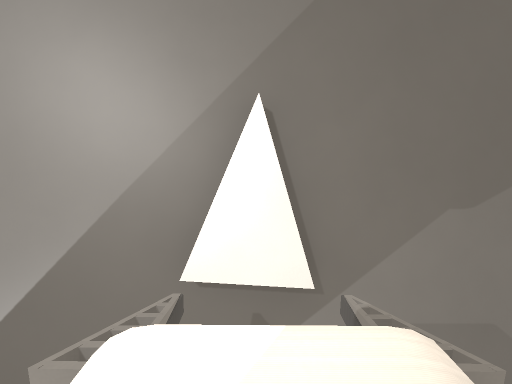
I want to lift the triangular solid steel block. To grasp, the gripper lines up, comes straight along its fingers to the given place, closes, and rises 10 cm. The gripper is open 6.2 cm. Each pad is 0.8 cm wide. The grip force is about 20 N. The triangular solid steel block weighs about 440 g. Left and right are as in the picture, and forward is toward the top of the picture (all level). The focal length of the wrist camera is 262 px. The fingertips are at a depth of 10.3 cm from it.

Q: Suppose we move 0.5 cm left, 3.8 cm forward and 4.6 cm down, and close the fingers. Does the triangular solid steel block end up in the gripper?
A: Yes

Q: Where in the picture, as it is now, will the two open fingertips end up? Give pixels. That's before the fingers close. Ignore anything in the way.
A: (197, 210) and (303, 211)
